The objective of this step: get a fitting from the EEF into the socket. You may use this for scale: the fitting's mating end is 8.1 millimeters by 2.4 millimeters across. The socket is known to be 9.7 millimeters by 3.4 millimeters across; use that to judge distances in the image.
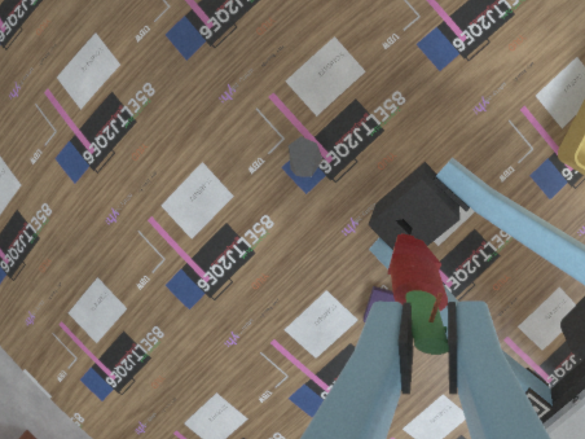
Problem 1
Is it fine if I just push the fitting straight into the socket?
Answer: Not yet. Swing the fitting's back end 8.5° left and 2.1° to the far side, pivoting on its tip. Roll it 31.2° clockwise, as seen from its back end. Move the fitting 1.7 mm left. Then slide it straight in.
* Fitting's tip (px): [407, 237]
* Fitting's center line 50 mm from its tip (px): [419, 293]
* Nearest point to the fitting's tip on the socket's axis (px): [403, 236]
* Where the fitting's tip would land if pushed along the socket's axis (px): [409, 226]
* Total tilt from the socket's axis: 8.7°
